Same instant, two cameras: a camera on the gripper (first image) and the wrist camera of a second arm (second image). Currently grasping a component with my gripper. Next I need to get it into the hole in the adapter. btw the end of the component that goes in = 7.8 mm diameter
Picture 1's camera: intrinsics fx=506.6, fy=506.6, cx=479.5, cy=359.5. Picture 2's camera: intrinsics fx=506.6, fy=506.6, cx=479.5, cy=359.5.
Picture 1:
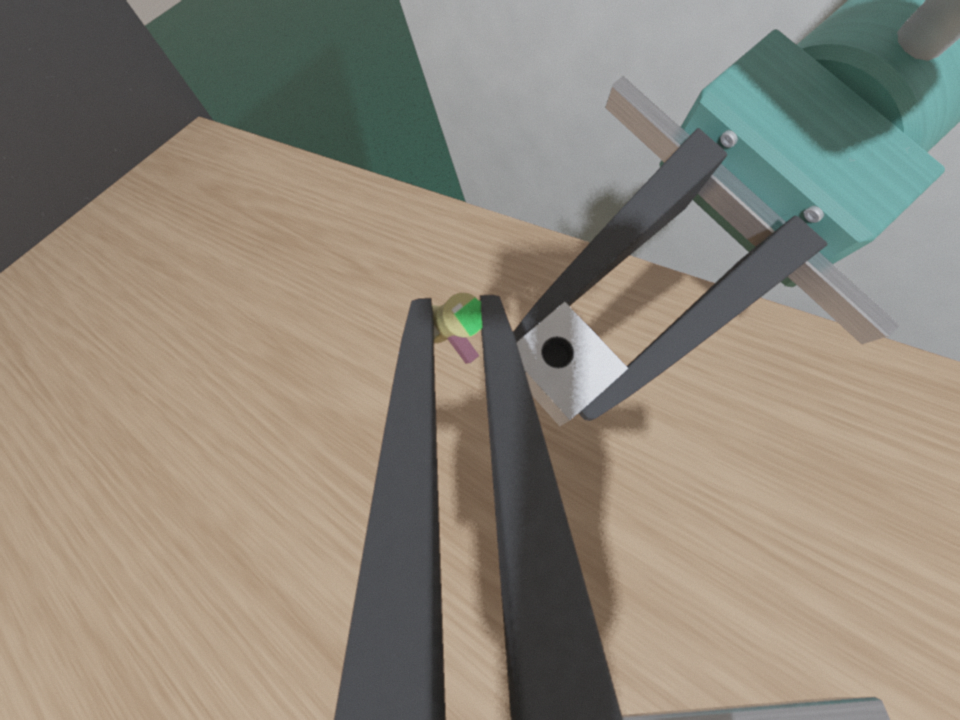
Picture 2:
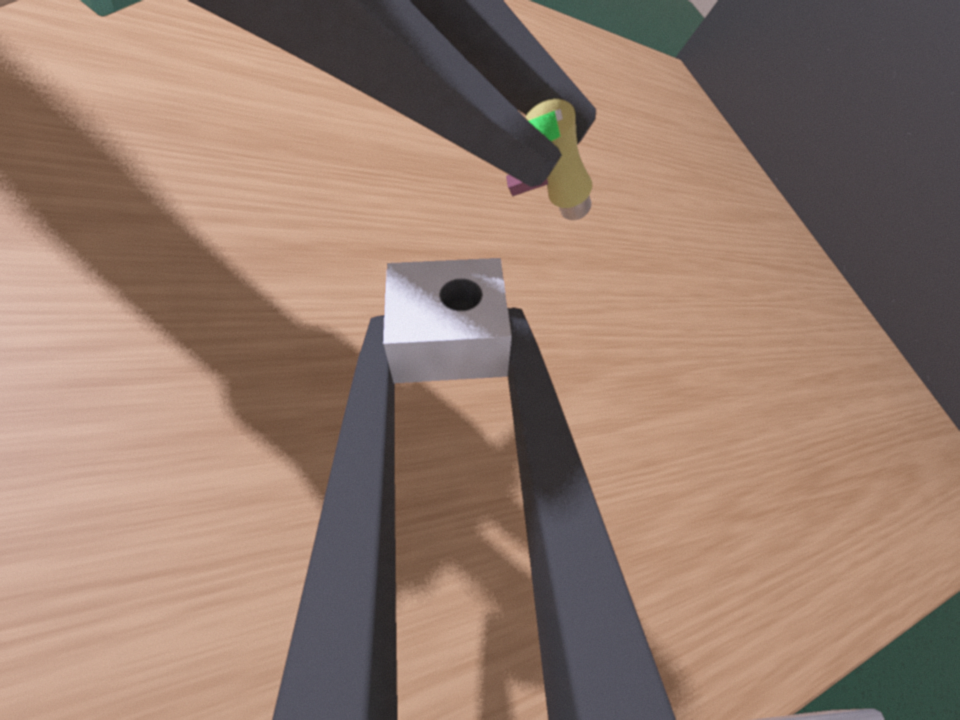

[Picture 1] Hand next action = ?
Tilt the component's rear end 24° left and 6° away from the camera, pivoting on its tip. Shift the component 37.8 mm right. Then guide it straight in.
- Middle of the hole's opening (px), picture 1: (557,352)
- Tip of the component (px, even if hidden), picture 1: (427,327)
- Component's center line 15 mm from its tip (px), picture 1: (445,321)
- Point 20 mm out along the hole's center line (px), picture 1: (571,332)
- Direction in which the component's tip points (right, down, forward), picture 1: [-0.40, 0.04, 0.92]
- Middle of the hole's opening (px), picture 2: (461,294)
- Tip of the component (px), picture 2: (575,207)
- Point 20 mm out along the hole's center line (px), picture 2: (458,224)
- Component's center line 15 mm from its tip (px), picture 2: (562,166)
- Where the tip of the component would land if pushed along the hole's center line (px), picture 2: (574,215)
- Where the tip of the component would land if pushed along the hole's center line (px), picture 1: (428,329)
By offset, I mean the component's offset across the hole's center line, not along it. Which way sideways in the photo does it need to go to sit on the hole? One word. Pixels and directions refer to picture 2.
left
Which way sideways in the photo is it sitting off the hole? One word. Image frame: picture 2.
right
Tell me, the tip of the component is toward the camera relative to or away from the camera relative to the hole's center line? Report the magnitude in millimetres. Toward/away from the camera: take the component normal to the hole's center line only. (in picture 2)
Away, 29.0 mm
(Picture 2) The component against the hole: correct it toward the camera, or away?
toward the camera
